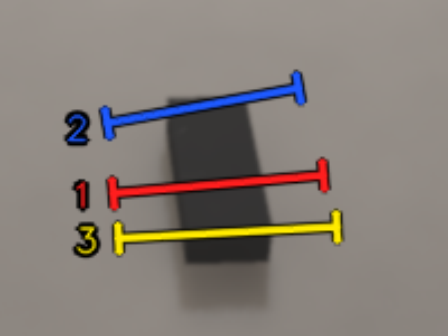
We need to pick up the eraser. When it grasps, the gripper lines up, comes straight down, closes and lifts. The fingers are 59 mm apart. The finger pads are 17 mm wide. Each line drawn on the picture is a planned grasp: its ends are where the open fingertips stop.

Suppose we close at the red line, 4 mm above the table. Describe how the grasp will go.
It's held firmly, and lifts cleanly.
